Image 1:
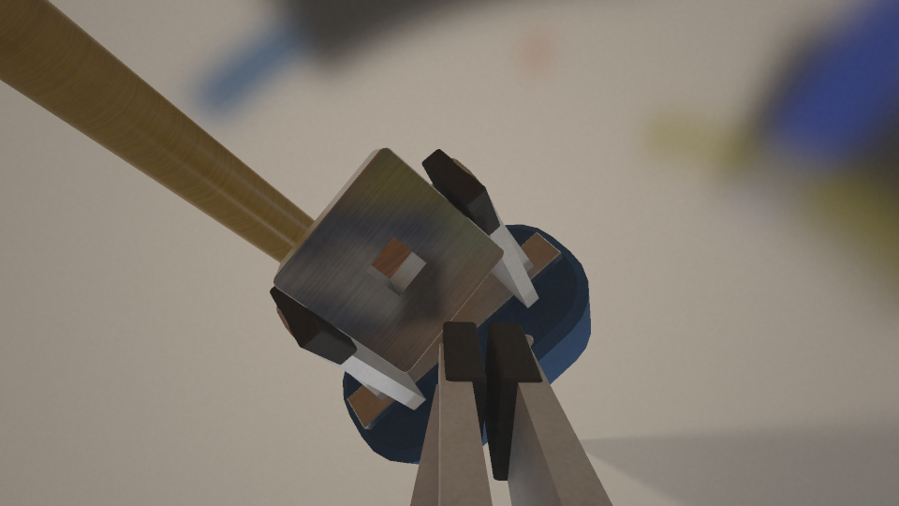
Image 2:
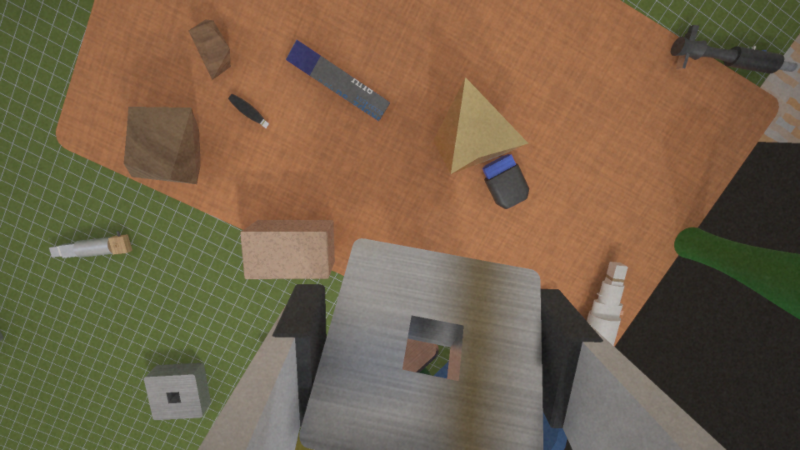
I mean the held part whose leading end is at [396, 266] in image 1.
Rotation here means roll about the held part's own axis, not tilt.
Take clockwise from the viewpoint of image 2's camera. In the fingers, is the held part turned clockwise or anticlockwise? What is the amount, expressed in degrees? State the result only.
10° clockwise
